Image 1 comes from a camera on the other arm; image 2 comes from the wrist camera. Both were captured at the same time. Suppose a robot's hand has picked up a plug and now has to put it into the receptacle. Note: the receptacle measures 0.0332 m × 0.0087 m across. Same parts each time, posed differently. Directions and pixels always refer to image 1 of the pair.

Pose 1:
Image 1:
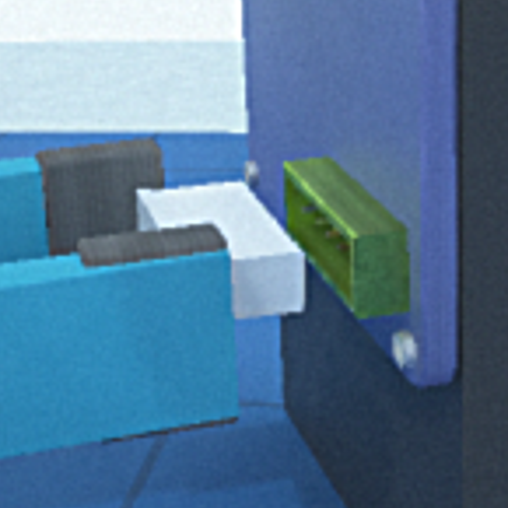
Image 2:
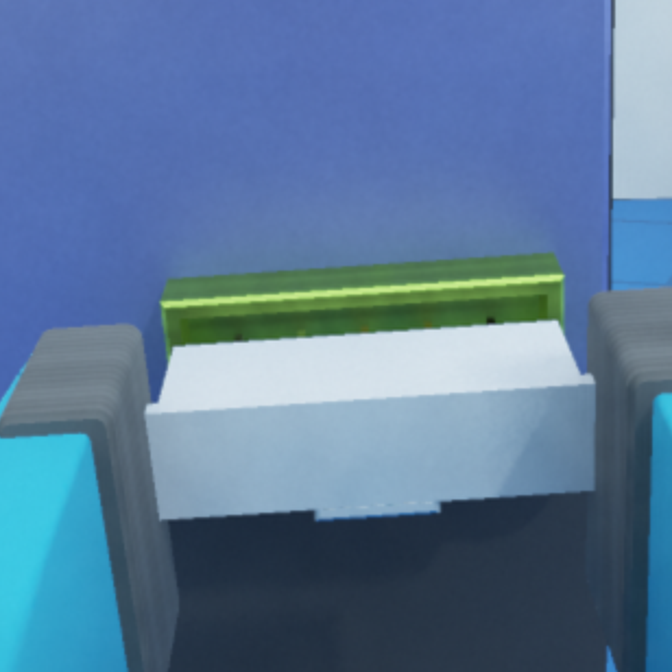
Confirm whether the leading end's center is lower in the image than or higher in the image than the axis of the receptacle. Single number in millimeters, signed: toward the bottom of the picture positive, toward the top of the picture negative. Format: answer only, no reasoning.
0.1
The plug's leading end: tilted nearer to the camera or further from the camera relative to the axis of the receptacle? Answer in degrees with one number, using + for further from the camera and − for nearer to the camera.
0
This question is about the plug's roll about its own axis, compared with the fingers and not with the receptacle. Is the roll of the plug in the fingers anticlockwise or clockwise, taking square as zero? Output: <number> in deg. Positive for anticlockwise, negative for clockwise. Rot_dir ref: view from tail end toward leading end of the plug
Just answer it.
0
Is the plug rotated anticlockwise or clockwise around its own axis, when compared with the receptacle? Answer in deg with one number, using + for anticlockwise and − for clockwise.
0
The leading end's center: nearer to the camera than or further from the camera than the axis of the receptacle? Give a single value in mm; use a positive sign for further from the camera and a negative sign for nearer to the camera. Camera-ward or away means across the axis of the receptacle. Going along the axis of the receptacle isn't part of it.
0.0
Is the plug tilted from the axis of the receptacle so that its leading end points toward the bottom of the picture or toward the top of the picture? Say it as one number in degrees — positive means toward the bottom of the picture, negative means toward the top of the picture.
0
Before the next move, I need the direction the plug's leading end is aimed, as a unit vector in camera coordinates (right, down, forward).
[0.97, -0.12, 0.19]

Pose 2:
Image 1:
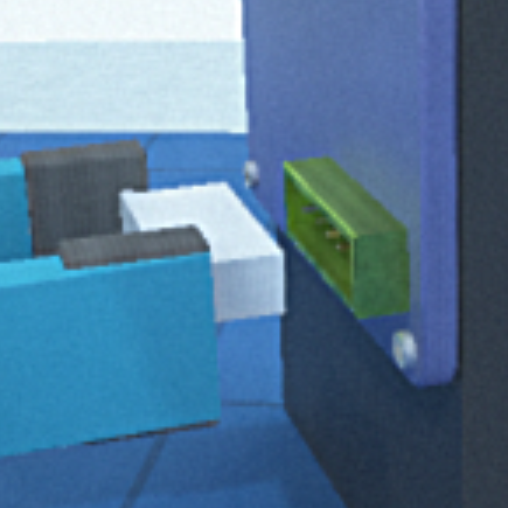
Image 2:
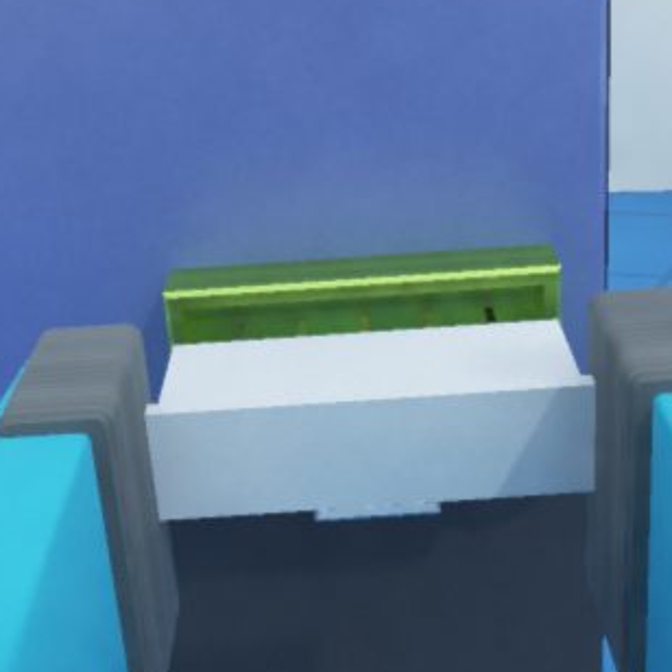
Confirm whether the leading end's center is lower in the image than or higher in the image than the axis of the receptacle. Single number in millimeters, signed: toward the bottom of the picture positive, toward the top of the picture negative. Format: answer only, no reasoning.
0.0
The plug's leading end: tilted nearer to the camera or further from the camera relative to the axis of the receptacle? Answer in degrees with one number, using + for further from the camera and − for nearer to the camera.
0
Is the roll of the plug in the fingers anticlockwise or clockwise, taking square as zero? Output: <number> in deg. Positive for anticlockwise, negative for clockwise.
0
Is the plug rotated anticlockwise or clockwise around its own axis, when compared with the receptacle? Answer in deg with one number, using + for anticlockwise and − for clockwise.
0
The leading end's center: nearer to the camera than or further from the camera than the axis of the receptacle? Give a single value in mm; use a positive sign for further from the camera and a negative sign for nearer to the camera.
0.0
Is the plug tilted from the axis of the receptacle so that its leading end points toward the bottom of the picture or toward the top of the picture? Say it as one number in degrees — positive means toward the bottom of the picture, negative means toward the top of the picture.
0
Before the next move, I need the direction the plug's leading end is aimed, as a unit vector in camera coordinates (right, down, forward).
[0.97, -0.12, 0.19]

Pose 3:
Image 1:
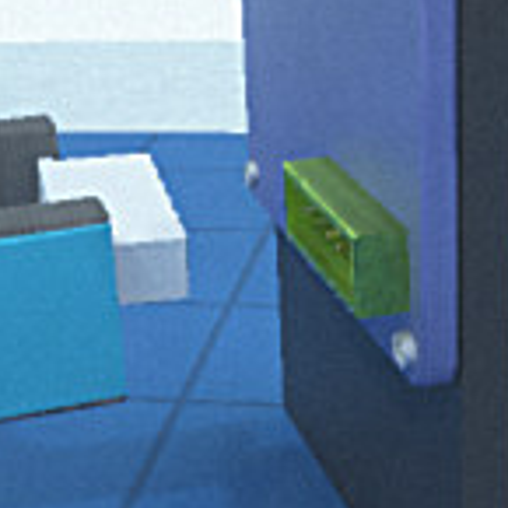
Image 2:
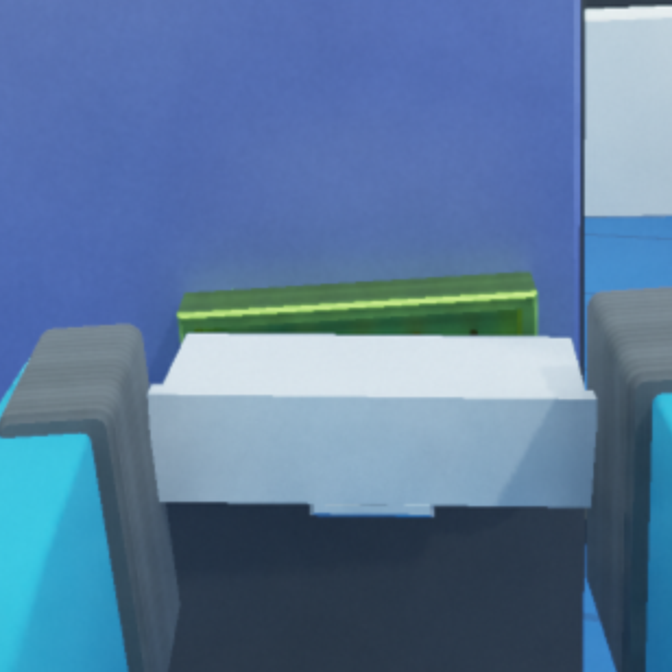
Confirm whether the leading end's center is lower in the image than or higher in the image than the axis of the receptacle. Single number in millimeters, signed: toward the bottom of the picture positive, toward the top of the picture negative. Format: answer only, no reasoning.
-4.7
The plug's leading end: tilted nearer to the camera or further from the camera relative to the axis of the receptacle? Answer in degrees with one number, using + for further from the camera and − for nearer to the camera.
-2
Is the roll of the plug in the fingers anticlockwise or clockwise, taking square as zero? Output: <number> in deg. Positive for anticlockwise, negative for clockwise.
-4
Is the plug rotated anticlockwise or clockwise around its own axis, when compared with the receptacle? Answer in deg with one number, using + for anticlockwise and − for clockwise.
-4
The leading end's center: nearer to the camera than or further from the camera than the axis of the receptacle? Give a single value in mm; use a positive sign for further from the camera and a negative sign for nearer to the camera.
-3.8
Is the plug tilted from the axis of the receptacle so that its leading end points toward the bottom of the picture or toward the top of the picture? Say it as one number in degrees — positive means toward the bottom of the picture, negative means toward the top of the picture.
2
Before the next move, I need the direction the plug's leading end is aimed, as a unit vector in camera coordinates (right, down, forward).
[0.98, -0.09, 0.16]

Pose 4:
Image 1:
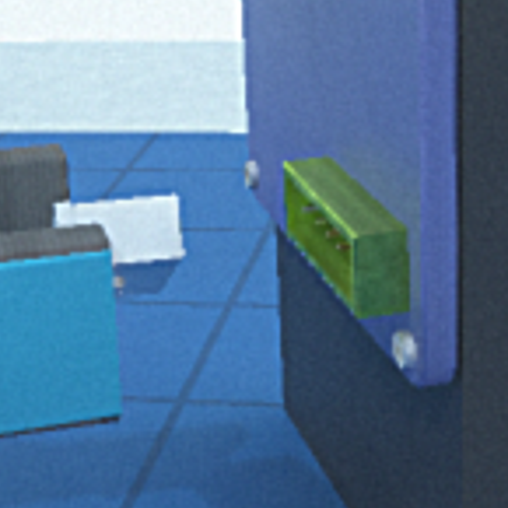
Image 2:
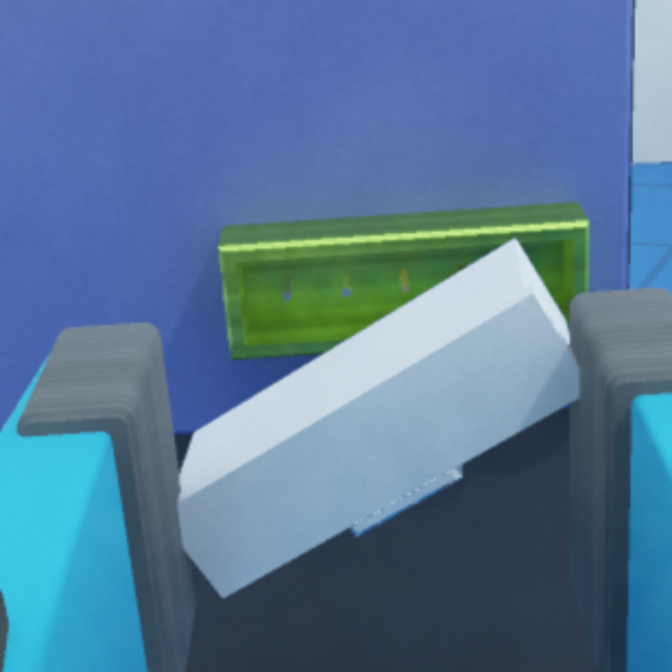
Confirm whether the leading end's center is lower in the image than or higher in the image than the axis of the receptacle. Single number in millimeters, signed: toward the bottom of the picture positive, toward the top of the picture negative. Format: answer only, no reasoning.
-1.0
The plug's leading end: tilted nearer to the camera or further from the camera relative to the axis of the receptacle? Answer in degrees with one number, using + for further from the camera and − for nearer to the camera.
-3
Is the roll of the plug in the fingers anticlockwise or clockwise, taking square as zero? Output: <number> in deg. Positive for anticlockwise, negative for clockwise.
29
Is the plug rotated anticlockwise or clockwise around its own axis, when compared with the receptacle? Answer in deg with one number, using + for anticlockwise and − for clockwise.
29
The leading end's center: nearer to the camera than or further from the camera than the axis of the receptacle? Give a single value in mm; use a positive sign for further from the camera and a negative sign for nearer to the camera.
3.6
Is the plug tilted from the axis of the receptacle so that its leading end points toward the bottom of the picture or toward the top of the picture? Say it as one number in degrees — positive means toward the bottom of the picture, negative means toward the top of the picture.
2
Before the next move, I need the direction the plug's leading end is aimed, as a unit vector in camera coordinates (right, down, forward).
[0.99, -0.10, 0.13]

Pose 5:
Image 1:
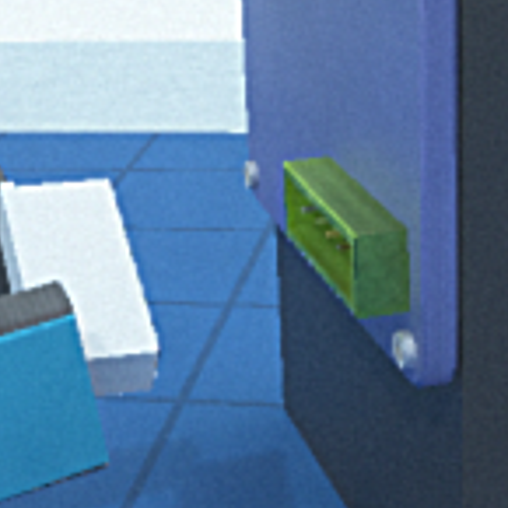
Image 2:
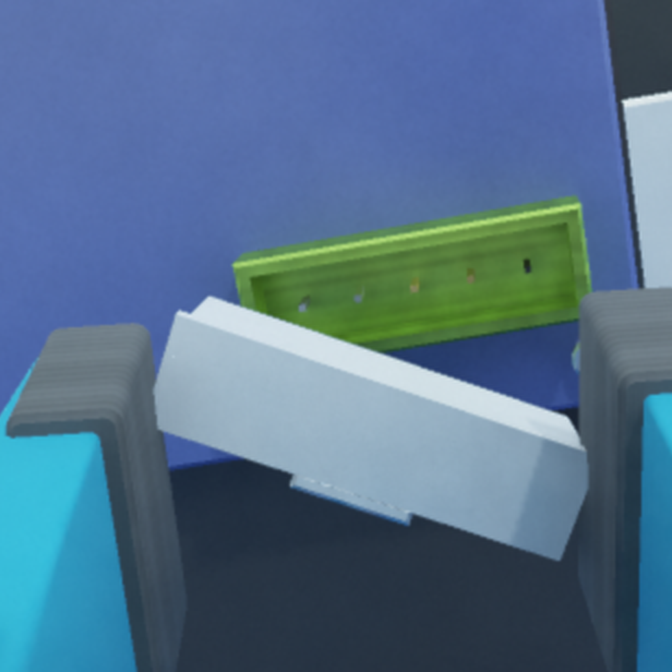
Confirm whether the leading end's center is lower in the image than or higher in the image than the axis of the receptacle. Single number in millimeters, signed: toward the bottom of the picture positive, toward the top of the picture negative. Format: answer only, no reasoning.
3.0
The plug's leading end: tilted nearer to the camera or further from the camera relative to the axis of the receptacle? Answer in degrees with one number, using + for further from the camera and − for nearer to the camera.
5
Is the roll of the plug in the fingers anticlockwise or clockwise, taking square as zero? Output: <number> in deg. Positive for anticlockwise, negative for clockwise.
-22
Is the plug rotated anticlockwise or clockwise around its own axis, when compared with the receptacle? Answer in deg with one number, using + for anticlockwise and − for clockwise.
-29
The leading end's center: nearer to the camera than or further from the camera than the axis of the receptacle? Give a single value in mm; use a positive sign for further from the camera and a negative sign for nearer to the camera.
4.5
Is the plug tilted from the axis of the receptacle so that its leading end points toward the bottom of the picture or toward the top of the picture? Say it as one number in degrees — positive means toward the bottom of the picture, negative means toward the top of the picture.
2
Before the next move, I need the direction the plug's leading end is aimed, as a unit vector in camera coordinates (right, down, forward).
[0.96, -0.09, 0.27]

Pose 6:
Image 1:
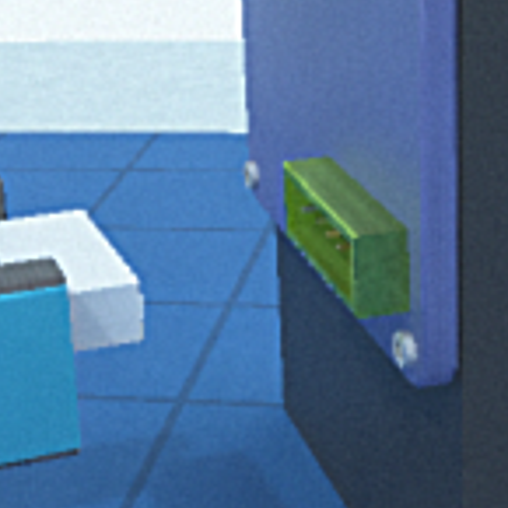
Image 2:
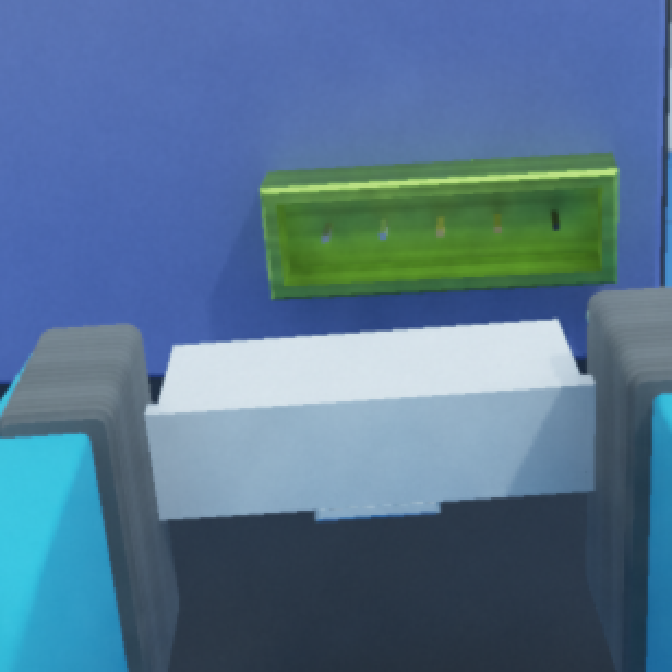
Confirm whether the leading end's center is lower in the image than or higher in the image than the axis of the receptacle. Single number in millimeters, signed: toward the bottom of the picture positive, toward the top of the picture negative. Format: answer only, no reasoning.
1.3
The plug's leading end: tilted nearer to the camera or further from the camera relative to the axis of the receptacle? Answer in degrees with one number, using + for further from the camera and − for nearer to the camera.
5
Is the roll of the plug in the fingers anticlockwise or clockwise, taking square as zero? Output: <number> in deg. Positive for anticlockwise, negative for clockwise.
0
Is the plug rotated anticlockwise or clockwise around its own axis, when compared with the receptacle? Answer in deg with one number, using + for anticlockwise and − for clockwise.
0
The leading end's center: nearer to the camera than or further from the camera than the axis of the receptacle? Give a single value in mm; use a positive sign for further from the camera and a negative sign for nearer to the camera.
6.7
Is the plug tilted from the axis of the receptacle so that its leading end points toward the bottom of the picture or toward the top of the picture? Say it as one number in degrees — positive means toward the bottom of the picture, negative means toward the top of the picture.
-1
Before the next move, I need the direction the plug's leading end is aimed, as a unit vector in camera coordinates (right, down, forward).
[0.95, -0.14, 0.27]
